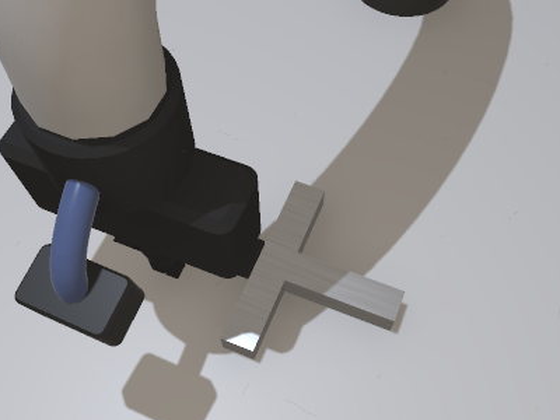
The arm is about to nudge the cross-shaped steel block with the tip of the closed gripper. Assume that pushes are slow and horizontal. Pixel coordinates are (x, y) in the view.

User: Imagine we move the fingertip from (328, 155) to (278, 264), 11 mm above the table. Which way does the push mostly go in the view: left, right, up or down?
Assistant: down

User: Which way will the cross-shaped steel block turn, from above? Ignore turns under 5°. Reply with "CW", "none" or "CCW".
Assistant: none
